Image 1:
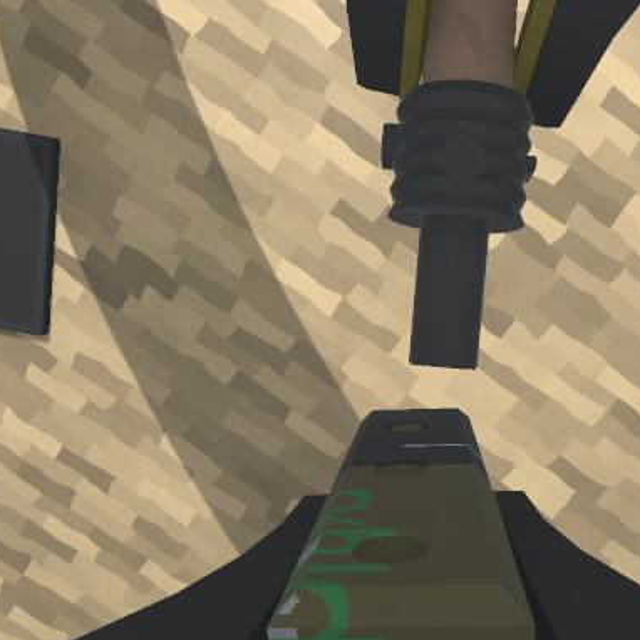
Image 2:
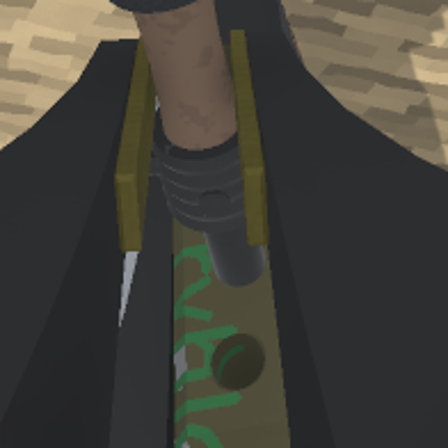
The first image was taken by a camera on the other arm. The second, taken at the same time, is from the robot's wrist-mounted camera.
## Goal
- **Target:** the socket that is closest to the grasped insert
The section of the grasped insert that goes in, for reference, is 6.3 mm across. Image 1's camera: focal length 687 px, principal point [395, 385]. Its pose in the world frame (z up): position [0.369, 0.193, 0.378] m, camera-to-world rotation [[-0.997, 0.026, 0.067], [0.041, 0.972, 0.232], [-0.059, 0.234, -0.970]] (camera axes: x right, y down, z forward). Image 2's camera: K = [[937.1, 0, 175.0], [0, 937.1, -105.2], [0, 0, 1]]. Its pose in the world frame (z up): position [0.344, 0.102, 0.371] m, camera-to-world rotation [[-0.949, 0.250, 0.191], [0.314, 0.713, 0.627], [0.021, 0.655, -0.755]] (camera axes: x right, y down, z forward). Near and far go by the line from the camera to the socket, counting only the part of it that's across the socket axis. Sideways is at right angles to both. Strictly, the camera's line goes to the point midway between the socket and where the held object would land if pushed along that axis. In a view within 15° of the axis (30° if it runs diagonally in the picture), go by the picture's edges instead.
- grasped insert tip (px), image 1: [442, 367]
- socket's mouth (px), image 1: [390, 546]
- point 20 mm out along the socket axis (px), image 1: [381, 329]
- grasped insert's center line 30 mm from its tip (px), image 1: [471, 34]
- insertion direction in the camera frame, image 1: [0.04, 0.99, 0.15]
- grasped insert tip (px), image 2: [240, 265]
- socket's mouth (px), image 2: [236, 359]
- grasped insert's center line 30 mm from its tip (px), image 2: [191, 75]
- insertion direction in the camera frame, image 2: [0.31, 0.77, 0.56]
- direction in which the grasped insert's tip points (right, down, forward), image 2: [0.20, 0.85, 0.49]
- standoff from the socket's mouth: 16.2 mm
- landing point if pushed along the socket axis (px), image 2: [274, 333]
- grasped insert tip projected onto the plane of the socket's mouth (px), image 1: [446, 535]

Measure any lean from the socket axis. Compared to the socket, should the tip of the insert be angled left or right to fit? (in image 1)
Right.

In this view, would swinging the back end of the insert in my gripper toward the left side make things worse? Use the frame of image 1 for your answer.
No

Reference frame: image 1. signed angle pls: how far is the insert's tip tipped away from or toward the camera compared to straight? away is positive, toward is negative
-6°

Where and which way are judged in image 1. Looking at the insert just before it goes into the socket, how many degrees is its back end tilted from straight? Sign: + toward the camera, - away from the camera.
-6°

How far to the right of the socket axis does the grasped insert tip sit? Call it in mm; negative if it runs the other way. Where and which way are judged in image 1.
5.3

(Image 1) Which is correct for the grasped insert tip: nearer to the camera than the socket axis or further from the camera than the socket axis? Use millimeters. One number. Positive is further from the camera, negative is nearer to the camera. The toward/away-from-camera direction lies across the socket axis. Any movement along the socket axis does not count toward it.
2.4
